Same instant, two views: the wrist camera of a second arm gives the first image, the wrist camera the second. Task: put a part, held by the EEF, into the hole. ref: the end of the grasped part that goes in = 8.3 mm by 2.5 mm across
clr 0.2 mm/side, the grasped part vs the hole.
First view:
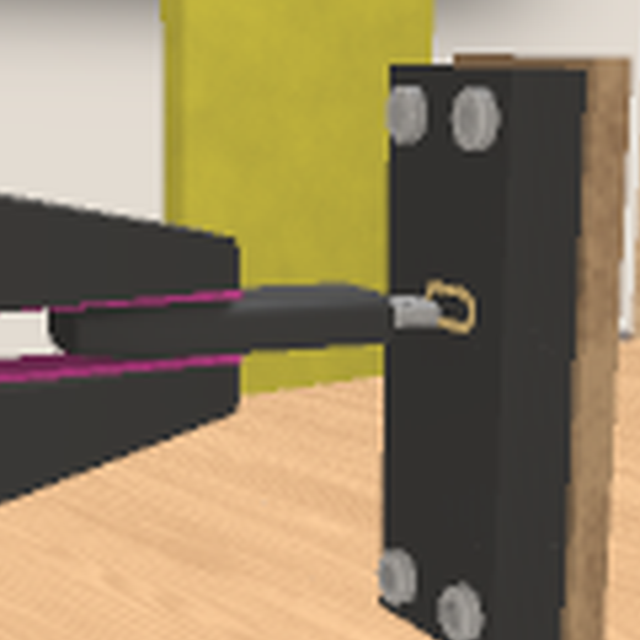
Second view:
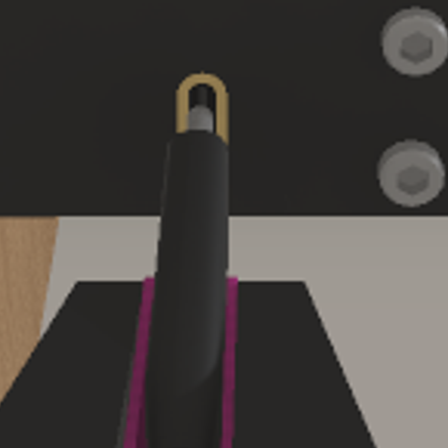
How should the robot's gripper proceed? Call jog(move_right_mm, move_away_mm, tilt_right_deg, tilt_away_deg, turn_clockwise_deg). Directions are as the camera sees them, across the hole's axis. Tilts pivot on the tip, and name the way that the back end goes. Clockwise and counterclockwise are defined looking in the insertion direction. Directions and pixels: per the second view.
jog(0.1, 0.0, 0, 0, 0)
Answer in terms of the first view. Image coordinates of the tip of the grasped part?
[422, 309]
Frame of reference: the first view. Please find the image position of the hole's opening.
[449, 307]
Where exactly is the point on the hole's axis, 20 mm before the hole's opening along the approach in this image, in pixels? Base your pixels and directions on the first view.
[289, 317]
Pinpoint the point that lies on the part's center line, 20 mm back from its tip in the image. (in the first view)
[258, 318]
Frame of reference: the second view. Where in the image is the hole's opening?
[202, 121]
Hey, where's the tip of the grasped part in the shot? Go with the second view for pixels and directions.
[200, 142]
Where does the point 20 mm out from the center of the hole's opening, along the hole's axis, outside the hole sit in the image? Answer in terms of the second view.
[193, 256]
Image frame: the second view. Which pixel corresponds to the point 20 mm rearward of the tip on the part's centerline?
[192, 285]
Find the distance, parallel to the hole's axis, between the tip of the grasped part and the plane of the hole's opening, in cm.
0.4 cm
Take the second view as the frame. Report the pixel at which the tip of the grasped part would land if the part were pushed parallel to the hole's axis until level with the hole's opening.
[201, 121]
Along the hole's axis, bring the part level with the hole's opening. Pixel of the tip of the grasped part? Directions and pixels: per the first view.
[449, 307]
